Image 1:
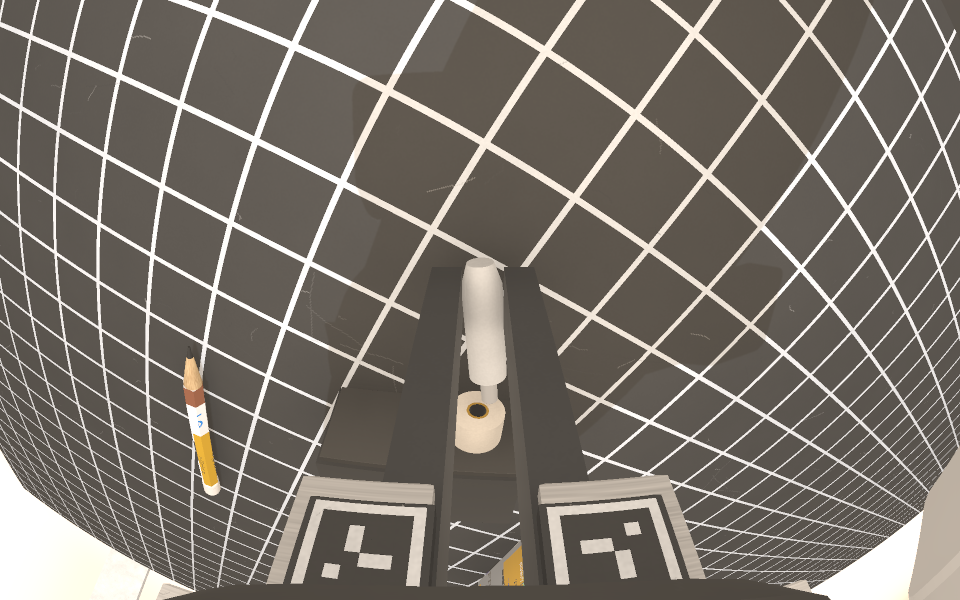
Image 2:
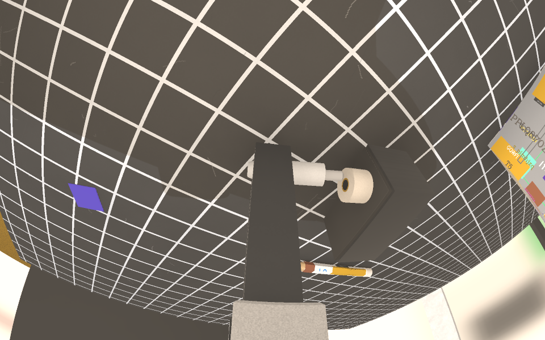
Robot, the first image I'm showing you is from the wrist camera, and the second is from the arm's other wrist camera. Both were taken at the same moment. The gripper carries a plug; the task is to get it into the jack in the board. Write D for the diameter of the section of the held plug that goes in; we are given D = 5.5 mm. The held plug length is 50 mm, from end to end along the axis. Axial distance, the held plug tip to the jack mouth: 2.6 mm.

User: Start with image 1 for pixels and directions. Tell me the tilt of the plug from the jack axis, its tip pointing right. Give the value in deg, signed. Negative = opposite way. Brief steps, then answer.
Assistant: Tip at (489, 400)
30 mm back along its center line: (484, 323)
If it were straight, that would be at (499, 330)
The difference has a component of 16.4 px left
At about 3.33 px/mm, that's 16.4 / 3.33 = 4.9 mm
Its tail end leans asin(4.9 / 30) = 9° that way, so its tip points right
=> 9
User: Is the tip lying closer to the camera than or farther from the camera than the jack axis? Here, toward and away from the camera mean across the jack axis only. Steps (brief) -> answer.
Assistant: Image 1: tip at (489, 400), jack at (477, 410)
Image 2: tip at (342, 176), jack at (345, 184)
Let g be the gap along the axis, d the offset away from image 1's camera, and s the offset to the right in image 1
s ≈ 3.6 mm
In image 1 it looks 3.8 mm out along the axis: 0.68 g + 0.74 d - 0.01 s = 3.8
In image 2 it looks -4.5 mm across the axis (down is positive): -0.75 d - 0.66 s = -4.5
Solving: g = 2.6 mm, d = 2.8 mm
=> farther
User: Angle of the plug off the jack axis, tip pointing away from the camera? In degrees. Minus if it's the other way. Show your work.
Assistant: Tip at (489, 400)
30 mm back along its center line: (484, 323)
If it were straight, that would be at (499, 330)
The difference has a component of 6.4 px farther from the camera
At about 1.97 px/mm, that's 6.4 / 1.97 = 3.2 mm
Its tail end leans asin(3.2 / 30) = 6° that way, so its tip points closer to the camera
=> -6
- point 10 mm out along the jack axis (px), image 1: (480, 389)
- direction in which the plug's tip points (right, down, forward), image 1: [0.07, 0.90, 0.44]
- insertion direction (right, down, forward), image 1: [-0.09, 0.84, 0.54]
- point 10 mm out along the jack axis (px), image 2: (328, 183)
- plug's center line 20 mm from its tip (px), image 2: (305, 173)
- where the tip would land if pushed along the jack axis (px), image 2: (346, 176)
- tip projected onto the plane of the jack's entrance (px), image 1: (489, 405)
